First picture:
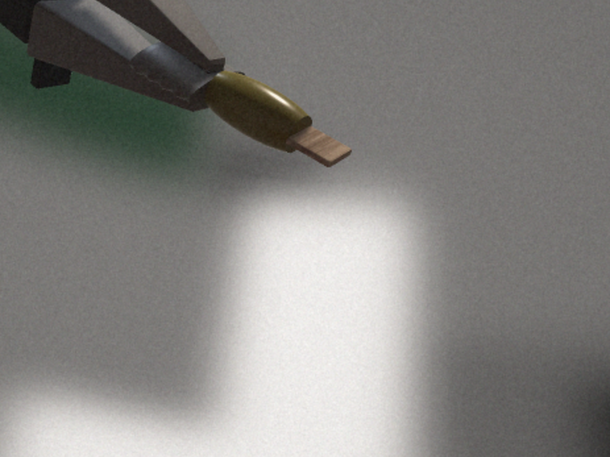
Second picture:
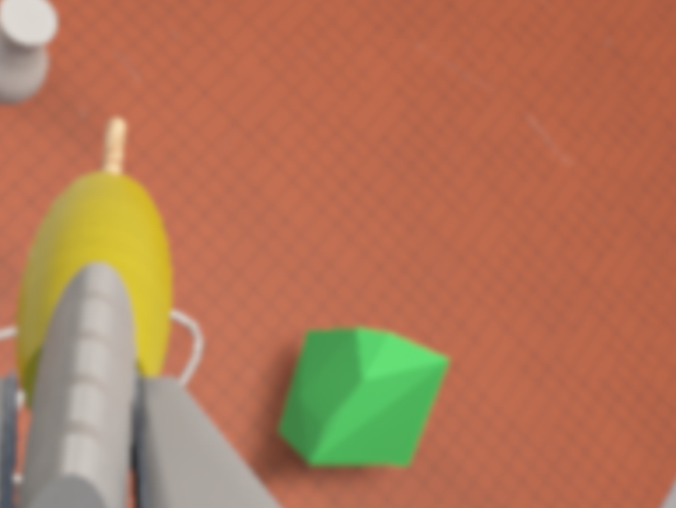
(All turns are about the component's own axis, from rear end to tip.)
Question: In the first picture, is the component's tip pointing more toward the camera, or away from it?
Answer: toward

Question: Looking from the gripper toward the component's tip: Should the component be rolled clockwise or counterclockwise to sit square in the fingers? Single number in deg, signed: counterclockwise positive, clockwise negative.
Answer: 5

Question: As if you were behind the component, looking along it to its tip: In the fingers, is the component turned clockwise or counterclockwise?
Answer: clockwise
